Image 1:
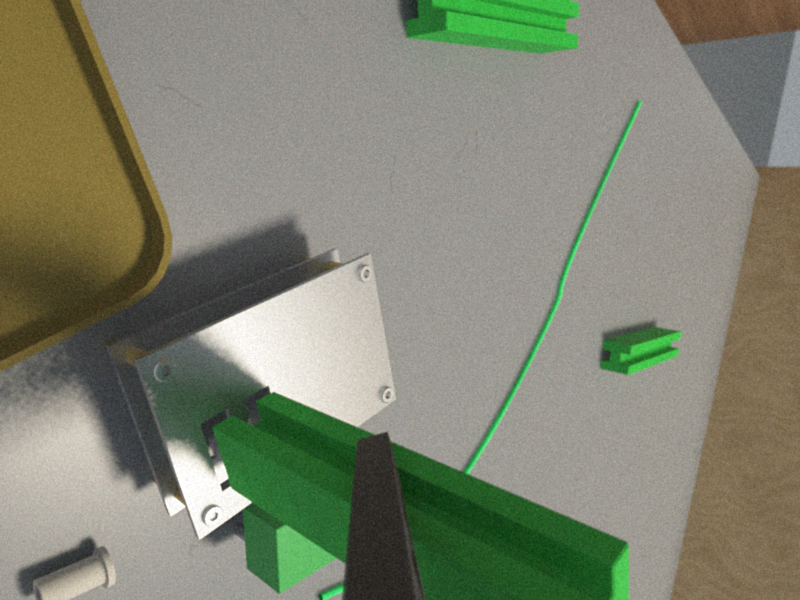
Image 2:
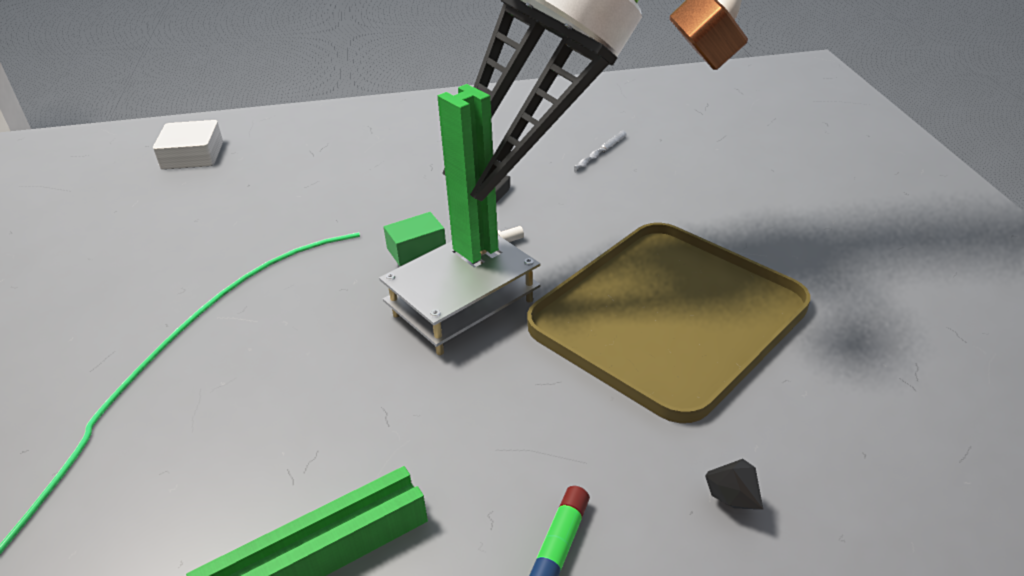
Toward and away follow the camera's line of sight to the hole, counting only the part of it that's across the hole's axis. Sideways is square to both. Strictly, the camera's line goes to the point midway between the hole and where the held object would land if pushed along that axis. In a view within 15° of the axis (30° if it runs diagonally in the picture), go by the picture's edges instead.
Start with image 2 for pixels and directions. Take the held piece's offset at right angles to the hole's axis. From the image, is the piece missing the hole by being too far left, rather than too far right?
Yes
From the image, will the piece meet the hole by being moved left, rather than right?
No
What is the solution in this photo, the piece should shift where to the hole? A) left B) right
B
